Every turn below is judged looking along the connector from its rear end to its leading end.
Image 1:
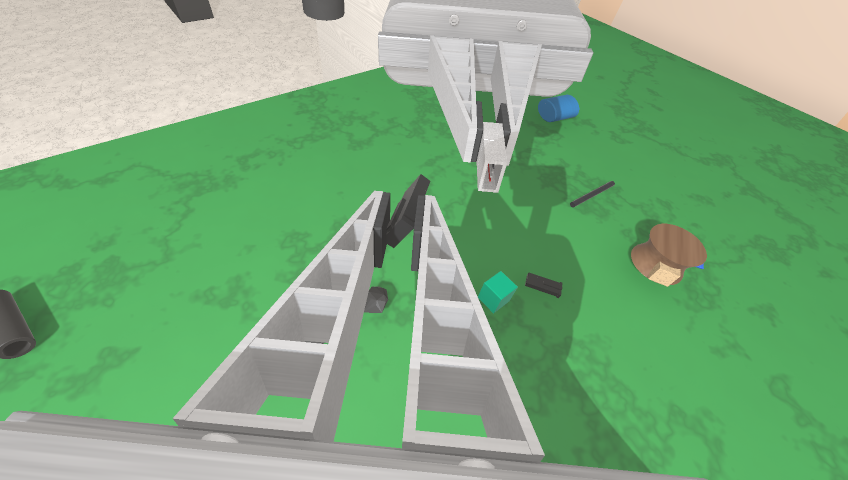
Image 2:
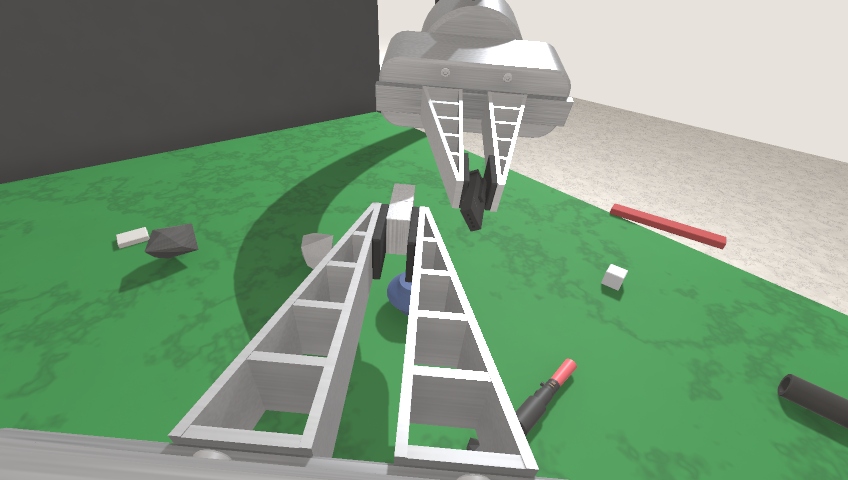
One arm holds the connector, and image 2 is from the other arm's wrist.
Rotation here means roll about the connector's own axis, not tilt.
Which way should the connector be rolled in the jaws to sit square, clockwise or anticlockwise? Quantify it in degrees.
Anticlockwise, 31.2 degrees

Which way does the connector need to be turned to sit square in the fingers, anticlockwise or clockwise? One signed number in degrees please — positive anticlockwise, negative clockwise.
31.2
